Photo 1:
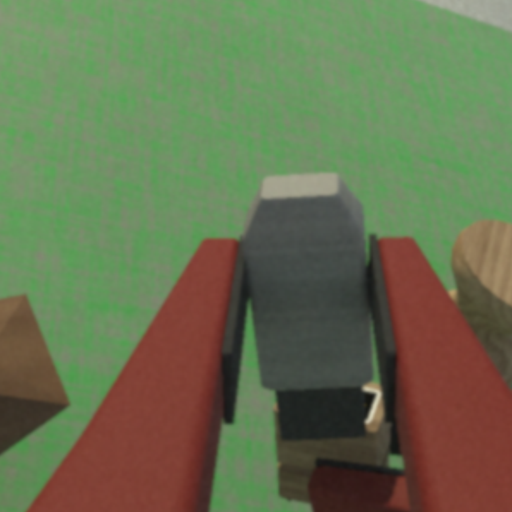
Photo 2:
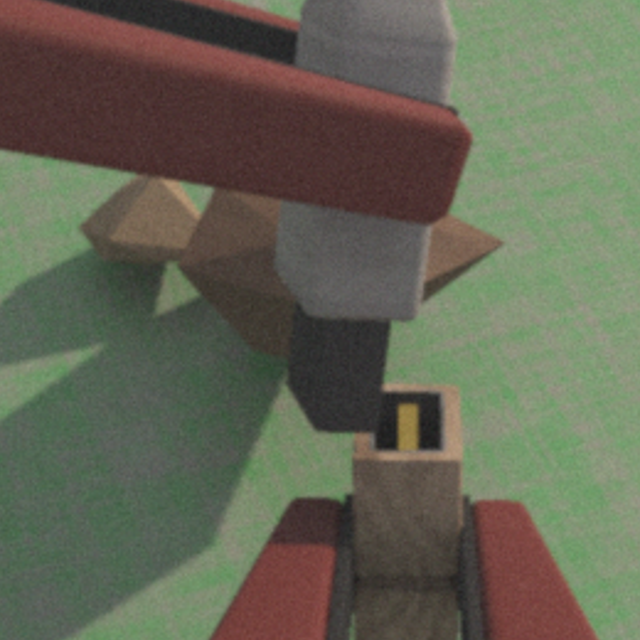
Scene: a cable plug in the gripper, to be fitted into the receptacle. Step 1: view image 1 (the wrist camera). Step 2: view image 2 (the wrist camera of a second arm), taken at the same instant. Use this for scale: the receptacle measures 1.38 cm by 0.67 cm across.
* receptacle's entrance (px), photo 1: (332, 398)
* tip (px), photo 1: (323, 427)
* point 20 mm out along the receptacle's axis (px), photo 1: (331, 308)
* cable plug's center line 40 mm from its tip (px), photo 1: (302, 207)
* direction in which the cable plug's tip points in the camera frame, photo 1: [0.07, 0.87, 0.49]
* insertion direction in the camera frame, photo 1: [0.01, 0.79, 0.61]
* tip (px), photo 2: (329, 409)
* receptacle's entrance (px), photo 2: (408, 420)
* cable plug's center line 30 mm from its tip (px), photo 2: (366, 105)
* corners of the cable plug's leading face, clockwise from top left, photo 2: (285, 385), (344, 387), (377, 434), (314, 433)
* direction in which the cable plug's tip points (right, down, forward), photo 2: [-0.13, 0.92, 0.36]
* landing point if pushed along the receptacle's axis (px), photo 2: (330, 422)
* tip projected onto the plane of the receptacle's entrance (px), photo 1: (323, 433)

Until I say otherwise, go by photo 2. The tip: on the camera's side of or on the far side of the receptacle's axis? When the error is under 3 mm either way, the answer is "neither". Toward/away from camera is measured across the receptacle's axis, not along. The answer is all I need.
neither

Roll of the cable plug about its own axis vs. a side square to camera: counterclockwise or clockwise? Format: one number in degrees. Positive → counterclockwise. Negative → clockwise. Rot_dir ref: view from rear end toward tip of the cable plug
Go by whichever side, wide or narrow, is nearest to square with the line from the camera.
16

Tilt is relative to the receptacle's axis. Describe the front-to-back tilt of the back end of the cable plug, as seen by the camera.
Leaning away from the camera

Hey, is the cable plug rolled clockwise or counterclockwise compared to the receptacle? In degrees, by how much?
counterclockwise, 16°

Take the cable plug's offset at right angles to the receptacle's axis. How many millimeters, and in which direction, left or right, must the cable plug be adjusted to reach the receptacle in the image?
7.8 mm, right

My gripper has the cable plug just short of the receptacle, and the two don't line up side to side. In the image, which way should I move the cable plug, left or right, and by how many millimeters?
Right, 7.8 mm

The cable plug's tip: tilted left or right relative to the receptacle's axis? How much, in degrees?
left, 7°

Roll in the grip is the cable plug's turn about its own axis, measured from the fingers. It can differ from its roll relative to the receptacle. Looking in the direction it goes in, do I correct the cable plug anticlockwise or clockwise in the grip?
anticlockwise

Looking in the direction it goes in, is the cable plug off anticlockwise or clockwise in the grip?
clockwise
